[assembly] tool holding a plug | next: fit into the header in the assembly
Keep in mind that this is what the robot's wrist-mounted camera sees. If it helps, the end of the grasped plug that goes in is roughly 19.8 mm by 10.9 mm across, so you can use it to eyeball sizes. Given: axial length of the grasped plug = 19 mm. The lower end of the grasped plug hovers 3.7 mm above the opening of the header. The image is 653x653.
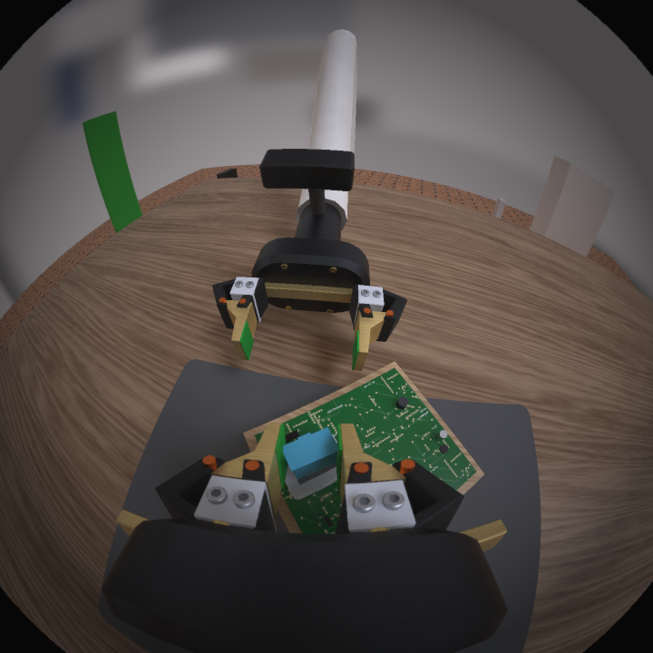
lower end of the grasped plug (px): (312, 461)
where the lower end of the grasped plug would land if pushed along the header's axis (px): (312, 463)
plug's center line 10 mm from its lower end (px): (311, 455)
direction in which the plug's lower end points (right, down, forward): [0.00, 0.72, 0.70]
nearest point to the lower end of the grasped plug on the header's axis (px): (313, 463)
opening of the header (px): (313, 465)
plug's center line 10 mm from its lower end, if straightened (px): (311, 456)
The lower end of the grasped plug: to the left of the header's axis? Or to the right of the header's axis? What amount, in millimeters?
0 mm
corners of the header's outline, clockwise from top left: (288, 463), (326, 445), (338, 465), (299, 484)
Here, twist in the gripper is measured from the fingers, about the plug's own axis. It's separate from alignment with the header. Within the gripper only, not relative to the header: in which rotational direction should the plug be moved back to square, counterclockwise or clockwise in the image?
Clockwise
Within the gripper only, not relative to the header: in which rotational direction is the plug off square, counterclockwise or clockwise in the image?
Counterclockwise
